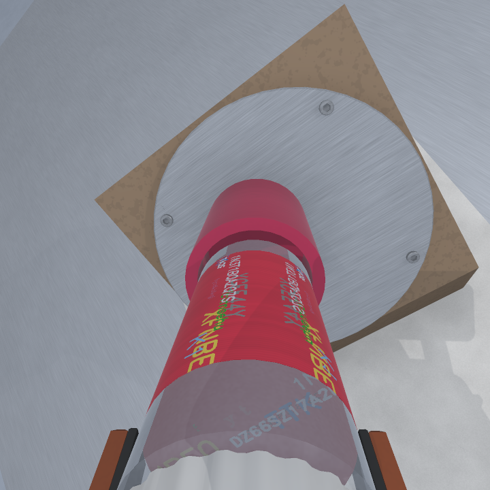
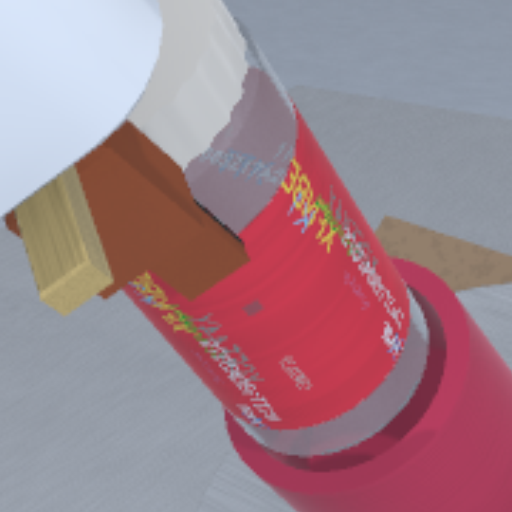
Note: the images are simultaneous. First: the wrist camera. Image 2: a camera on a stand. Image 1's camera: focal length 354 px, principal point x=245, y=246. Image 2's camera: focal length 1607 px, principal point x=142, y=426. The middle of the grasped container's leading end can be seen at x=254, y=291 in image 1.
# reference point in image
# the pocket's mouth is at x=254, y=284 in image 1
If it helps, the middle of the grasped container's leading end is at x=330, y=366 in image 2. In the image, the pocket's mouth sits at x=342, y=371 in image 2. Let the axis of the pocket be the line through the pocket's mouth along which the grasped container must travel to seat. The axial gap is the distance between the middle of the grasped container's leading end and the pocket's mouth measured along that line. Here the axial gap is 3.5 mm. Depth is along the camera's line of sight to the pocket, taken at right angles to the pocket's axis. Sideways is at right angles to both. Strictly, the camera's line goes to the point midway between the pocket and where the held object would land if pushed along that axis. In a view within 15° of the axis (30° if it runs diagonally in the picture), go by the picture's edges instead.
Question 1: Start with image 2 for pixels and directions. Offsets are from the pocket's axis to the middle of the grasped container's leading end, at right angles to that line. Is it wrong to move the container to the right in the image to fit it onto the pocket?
No

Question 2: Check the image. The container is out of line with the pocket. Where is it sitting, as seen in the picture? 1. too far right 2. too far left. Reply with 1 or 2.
2

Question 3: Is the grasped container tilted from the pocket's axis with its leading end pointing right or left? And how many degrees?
Left, 4°
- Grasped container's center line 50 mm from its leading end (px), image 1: x=251, y=382
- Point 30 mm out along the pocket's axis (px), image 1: x=252, y=331
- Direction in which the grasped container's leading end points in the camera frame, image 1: [0.04, -0.33, 0.94]
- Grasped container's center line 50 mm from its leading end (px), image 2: x=226, y=226
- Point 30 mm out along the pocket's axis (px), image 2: x=275, y=298
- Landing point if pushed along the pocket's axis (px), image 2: x=337, y=374
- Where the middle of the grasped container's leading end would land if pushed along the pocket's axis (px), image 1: x=254, y=286

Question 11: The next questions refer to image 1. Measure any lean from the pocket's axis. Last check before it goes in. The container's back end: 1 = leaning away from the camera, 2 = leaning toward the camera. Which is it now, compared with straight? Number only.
2
